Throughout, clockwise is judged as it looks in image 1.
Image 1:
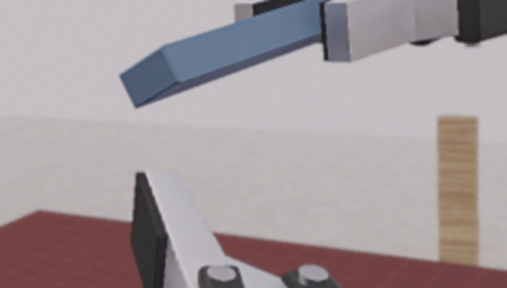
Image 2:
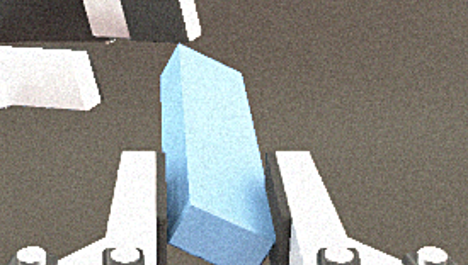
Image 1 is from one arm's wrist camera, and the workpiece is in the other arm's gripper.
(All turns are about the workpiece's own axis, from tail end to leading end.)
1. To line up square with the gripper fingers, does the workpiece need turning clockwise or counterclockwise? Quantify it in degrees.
clockwise, 27°

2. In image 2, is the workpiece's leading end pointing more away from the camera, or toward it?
away
